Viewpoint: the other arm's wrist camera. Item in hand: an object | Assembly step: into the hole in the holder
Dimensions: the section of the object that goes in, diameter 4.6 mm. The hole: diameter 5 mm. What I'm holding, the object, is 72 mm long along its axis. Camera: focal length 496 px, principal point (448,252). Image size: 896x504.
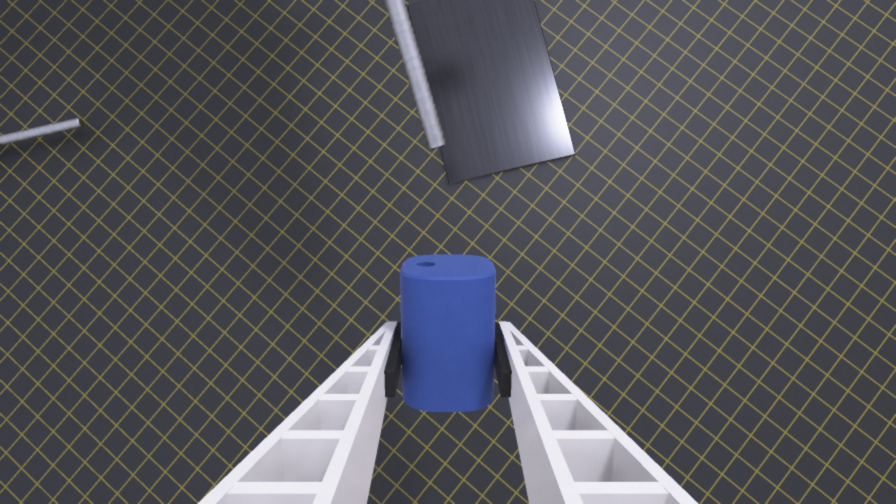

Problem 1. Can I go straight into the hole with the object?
Not yet. Swing the object's back end 17° to the right and 6° away from the viewer, pivoting on its leading end. Move the object 0.0032 m to the left and 0.0008 m toward the viewer. Then push it straight in.
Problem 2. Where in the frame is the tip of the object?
(437,147)
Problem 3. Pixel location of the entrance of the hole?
(426,264)
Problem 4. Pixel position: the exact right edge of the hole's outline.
(435,264)
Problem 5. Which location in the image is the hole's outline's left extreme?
(416,264)
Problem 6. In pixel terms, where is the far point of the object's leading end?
(437,146)
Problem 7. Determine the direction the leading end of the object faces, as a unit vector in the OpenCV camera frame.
[0.28, 0.91, 0.31]
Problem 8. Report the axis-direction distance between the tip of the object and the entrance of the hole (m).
0.0301 m
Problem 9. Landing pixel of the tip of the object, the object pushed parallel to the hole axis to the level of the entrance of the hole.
(438,263)
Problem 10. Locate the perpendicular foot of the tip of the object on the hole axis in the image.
(425,147)
